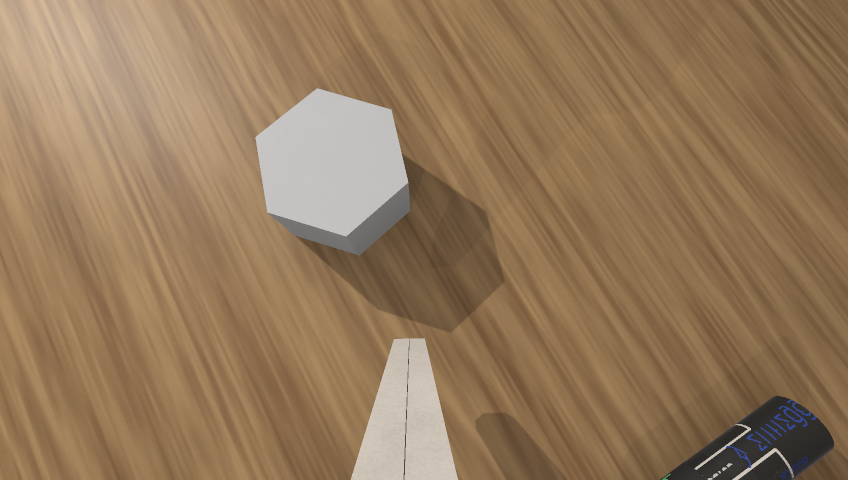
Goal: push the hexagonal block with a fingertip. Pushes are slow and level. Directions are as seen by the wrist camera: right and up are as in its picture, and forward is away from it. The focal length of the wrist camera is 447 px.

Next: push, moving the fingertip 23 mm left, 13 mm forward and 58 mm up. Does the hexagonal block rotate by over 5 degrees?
No.

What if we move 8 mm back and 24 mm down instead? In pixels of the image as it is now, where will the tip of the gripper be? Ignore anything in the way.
(408, 431)

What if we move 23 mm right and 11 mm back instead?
(483, 354)

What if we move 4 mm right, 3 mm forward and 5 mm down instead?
(421, 360)
